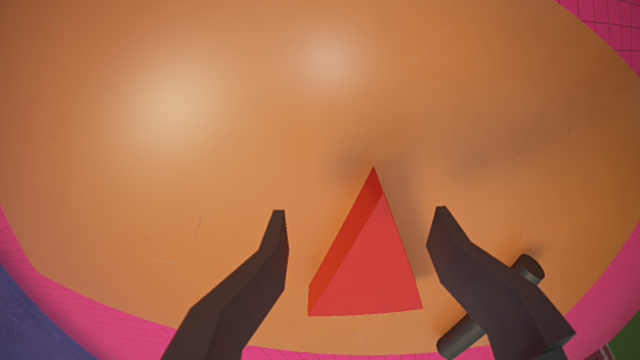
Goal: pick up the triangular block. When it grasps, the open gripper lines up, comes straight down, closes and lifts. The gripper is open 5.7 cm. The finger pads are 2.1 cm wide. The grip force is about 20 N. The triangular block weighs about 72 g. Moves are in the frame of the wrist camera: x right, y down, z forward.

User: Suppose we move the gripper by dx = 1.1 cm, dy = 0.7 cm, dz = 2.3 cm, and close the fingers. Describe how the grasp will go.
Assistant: It's held firmly, and lifts cleanly.

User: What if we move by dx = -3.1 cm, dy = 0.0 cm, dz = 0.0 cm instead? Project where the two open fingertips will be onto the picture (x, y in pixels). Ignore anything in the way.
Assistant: (210, 228) and (353, 229)

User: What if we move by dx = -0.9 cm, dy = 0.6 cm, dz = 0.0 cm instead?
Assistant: (264, 247) and (408, 244)
